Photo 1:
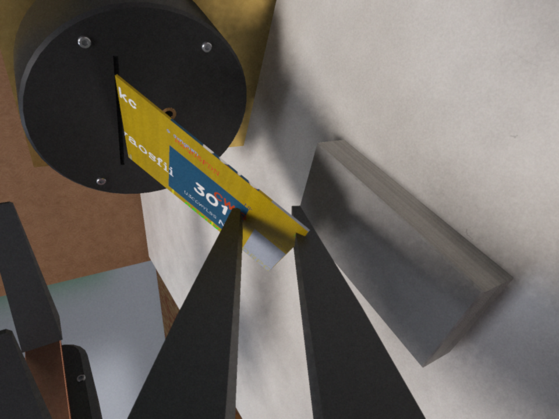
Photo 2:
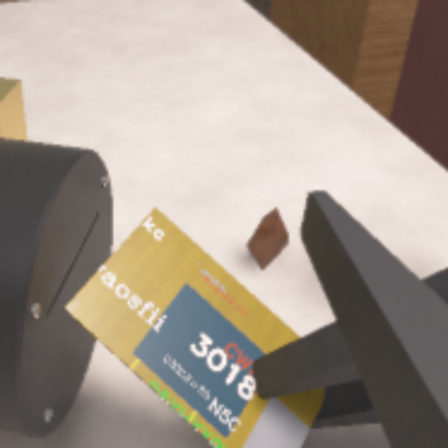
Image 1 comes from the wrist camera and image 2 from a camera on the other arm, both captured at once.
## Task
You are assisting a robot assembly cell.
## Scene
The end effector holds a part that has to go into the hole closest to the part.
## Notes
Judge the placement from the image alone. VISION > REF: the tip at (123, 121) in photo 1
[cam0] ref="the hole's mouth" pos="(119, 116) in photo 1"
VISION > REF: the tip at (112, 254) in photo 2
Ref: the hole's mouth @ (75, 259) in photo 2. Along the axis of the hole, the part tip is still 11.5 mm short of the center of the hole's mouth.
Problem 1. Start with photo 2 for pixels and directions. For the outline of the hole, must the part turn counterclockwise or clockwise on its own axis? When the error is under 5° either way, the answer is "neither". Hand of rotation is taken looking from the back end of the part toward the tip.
Clockwise
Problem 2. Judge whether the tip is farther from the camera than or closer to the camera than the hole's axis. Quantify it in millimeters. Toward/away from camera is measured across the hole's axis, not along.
Farther, 3.6 mm
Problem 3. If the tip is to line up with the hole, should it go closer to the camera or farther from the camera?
Closer
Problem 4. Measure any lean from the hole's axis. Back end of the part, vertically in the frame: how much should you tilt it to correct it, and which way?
33°, up
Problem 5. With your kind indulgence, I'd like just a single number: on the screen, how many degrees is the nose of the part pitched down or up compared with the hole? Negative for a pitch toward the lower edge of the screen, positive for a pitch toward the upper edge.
+33°
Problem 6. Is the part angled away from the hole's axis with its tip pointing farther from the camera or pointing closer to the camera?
Closer
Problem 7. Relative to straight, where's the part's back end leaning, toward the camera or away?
It's leaning away from the camera.
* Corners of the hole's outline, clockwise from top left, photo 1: (113, 57), (118, 57), (124, 163), (120, 164)
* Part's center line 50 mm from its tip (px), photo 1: (217, 198)
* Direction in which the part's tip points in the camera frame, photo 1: [-0.78, -0.63, 0.04]
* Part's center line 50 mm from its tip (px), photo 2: (225, 356)
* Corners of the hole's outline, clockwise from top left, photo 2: (98, 211), (98, 215), (47, 317), (46, 313)
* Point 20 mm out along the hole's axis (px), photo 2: (133, 269)
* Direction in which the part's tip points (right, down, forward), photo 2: [-0.74, -0.67, 0.06]
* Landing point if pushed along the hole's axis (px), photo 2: (80, 248)
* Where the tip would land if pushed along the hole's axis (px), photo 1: (117, 106)
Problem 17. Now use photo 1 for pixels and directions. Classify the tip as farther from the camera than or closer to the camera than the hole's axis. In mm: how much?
Closer, 5.3 mm
